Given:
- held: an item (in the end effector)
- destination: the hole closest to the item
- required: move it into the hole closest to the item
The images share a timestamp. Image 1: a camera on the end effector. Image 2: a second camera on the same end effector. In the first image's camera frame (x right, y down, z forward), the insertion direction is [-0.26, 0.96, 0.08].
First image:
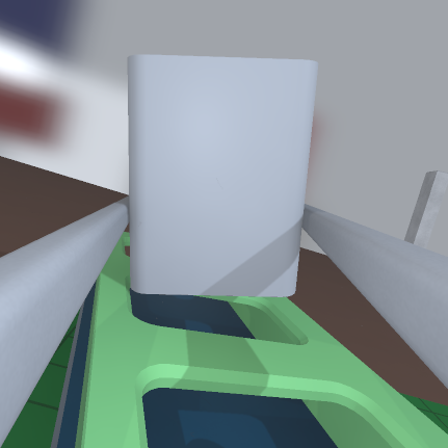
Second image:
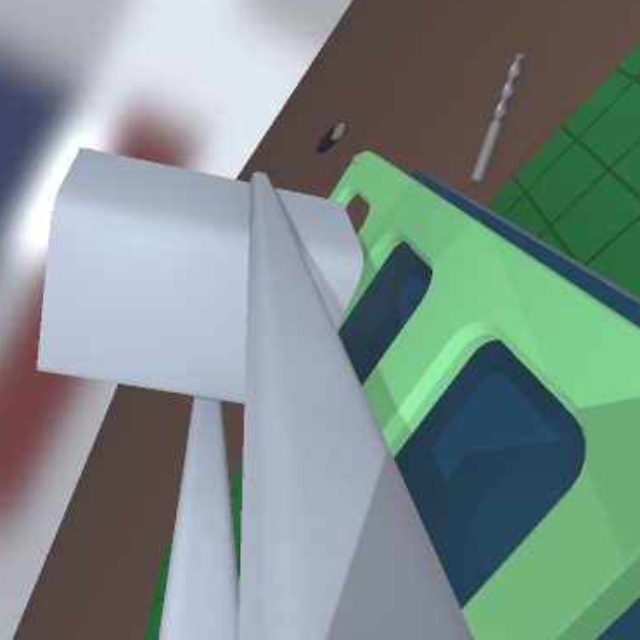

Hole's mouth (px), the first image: (212, 305)
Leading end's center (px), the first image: (211, 273)
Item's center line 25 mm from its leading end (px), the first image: (213, 210)
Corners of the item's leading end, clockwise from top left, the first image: (142, 254), (274, 257), (300, 297), (126, 293)
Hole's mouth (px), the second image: (349, 337)
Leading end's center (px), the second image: (317, 307)
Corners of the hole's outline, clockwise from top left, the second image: (389, 228), (434, 275), (304, 460), (288, 381)
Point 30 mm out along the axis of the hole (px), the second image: (255, 290)
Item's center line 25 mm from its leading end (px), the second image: (234, 292)
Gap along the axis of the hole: 8.6 mm
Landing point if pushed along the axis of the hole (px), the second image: (342, 319)
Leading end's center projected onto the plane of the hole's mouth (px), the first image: (205, 293)
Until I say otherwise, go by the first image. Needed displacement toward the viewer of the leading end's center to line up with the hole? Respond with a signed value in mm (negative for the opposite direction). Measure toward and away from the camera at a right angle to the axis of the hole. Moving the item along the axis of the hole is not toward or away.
9.5
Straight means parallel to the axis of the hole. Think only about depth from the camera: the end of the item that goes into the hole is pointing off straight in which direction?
Away from the camera
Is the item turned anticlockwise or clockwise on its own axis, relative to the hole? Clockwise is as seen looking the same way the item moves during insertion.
Clockwise
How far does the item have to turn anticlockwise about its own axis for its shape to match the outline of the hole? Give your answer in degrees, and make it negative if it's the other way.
12.8
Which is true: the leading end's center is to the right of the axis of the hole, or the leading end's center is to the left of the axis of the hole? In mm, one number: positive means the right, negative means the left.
-3.9
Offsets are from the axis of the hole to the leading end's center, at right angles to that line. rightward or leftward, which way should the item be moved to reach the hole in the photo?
rightward
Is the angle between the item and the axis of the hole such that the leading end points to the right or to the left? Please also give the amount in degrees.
12.2 deg right
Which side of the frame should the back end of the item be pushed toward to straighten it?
Right
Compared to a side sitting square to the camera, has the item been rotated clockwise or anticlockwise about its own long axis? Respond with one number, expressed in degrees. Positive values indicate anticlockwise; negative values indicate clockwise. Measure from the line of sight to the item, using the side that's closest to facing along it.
4.1
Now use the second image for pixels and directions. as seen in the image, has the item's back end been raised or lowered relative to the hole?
it's been lowered.
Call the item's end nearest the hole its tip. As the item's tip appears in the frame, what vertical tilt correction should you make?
Tip tilted down
